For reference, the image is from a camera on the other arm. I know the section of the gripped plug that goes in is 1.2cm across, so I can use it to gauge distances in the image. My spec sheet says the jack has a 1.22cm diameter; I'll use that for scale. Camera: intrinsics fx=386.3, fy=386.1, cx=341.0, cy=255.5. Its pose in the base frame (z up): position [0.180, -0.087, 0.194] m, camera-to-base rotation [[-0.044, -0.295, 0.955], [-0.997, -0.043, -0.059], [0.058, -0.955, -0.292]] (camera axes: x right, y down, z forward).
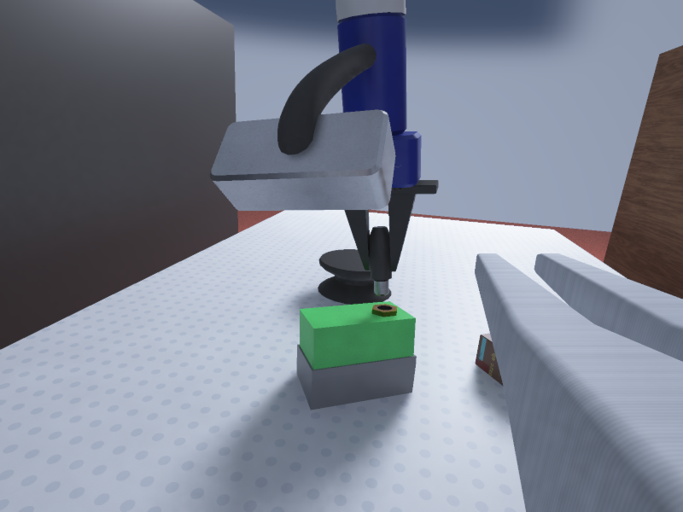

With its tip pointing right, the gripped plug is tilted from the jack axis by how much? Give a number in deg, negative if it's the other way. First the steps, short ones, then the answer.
Tip at (381, 294)
50 mm back along its center line: (379, 233)
If it were straight, that would be at (384, 232)
The difference has a component of 4.2 px left
At about 1.28 px/mm, that's 4.2 / 1.28 = 3.3 mm
Its rear end leans asin(3.3 / 50) = 4° that way, so its tip points right
=> +4
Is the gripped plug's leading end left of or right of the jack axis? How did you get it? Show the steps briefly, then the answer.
Tip at (381, 294), jack at (384, 307)
Gap along the axis ≈ 10.5 mm
Pushed straight in, it lands at (381, 307)
Its miss has a component of 3.6 px left
Scale that way ≈ 1.24 px/mm
Offset = 3.6 / 1.24 = 2.9 mm
=> Left
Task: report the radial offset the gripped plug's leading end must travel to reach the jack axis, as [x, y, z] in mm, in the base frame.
[-1.9, -2.6, 0.3]
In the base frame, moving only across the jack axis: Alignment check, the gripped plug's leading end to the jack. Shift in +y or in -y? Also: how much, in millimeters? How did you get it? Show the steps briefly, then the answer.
Move right ≈ 2.9 mm, along [-0.16, -0.99, 0.05]
Move away from the camera ≈ -1.5 mm, along [0.98, -0.17, -0.11]
y: 2.9 × -0.99 + -1.5 × -0.17 = -2.6 mm
=> -y, 2.6 mm
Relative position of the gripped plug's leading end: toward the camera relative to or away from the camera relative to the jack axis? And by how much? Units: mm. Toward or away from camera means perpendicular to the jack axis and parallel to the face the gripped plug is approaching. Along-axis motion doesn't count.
Hard to tell from this view: somewhere between 2.0 mm toward and 9.0 mm away. I'd look again from closer, or from another side.
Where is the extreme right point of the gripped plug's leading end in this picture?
(386, 294)
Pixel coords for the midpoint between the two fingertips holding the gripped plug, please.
(380, 270)
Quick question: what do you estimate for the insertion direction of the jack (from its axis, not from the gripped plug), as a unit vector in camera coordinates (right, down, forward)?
[-0.02, 0.98, 0.18]
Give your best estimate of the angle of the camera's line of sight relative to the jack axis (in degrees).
72°
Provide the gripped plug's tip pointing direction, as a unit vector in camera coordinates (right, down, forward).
[0.05, 0.98, 0.18]
